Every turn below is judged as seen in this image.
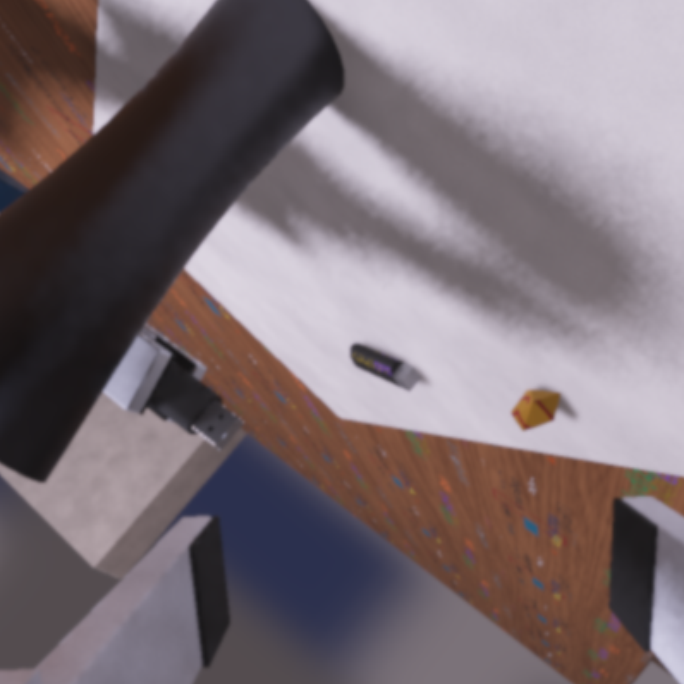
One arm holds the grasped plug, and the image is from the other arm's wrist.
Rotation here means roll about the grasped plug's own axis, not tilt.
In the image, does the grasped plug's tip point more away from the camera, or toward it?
Toward
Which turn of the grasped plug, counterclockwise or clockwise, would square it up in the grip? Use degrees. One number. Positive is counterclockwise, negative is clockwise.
18
